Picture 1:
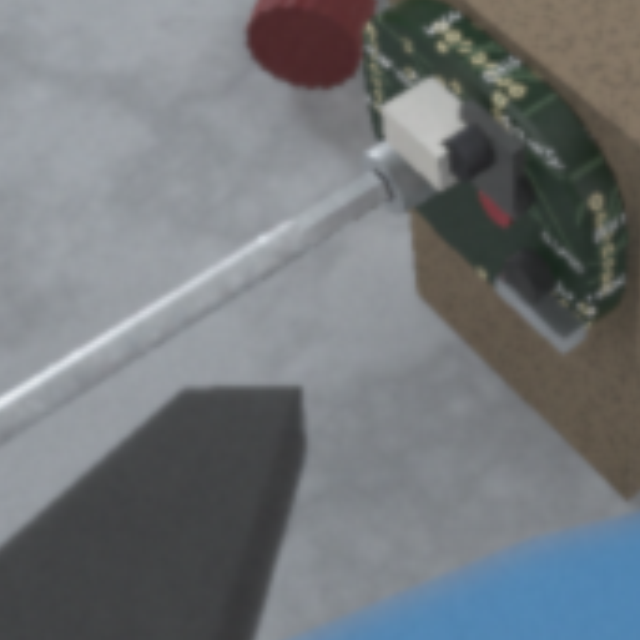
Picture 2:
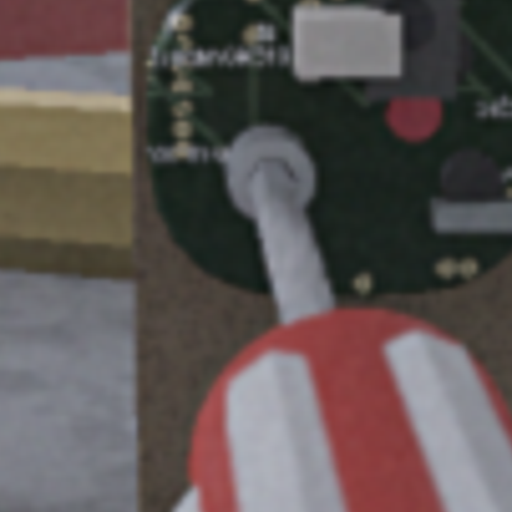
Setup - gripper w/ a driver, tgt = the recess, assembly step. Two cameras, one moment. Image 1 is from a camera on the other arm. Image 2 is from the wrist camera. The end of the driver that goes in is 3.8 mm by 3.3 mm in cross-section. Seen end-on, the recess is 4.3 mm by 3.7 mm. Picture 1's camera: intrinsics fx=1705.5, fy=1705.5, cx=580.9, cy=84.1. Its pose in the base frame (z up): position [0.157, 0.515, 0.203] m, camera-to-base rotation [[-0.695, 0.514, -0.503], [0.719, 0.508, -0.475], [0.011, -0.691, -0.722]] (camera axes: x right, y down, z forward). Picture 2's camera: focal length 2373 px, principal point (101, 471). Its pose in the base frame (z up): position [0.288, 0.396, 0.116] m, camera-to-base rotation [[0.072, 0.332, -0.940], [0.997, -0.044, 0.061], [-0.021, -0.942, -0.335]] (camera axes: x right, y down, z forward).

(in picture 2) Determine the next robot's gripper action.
It's lined up and straight, so push it straight in.
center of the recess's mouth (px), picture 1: (381, 184)
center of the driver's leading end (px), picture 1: (379, 185)
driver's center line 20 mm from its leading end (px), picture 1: (211, 290)
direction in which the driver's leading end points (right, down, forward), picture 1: [0.75, -0.47, 0.46]
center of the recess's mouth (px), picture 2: (271, 180)
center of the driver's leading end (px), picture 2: (270, 180)
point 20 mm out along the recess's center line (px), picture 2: (289, 236)
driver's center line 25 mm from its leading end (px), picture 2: (291, 253)
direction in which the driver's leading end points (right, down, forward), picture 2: [0.00, -0.34, 0.94]
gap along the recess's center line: 0.2 mm
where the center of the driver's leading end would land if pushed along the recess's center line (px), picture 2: (270, 180)
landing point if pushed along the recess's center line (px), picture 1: (381, 184)
